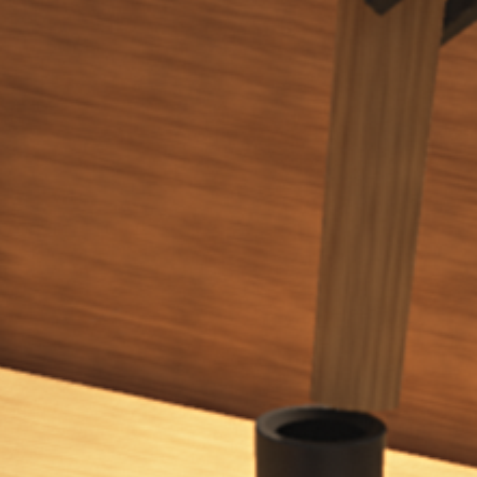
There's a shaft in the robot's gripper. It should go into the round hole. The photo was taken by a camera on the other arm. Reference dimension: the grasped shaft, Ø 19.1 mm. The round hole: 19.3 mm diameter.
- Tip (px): (354, 401)
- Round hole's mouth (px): (320, 423)
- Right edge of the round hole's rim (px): (366, 425)
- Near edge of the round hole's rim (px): (319, 438)
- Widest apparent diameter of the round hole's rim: 92 px
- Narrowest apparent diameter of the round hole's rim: 29 px
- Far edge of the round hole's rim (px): (321, 410)
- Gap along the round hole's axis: 3.7 mm
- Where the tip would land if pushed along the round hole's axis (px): (353, 418)
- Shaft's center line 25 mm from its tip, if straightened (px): (359, 277)
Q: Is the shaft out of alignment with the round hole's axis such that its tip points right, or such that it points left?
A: Left
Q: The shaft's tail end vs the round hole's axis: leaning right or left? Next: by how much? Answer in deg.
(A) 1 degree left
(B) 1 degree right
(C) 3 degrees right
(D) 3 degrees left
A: C
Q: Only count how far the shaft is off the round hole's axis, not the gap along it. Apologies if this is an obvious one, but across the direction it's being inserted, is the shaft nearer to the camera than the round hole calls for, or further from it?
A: further
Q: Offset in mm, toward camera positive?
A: -4.5 mm
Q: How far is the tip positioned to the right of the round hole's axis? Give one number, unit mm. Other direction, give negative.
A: 6.9
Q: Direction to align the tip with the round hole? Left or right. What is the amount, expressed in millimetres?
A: 6.9 mm left
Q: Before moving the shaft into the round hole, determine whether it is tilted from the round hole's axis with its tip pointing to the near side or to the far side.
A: Near side
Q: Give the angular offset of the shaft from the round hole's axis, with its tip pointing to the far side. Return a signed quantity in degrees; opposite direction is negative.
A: -6
